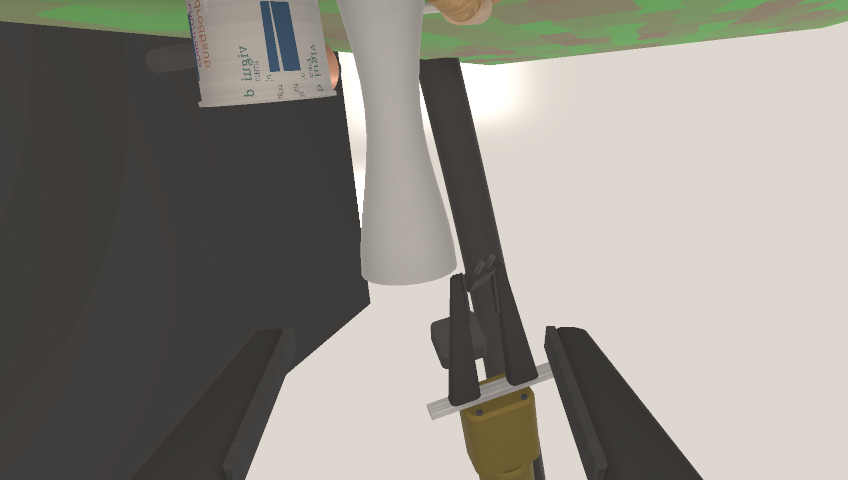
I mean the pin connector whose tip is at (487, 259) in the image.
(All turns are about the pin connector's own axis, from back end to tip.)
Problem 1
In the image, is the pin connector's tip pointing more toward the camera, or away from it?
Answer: toward
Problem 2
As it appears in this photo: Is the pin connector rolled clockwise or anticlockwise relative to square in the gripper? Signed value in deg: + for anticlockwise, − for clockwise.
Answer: 15
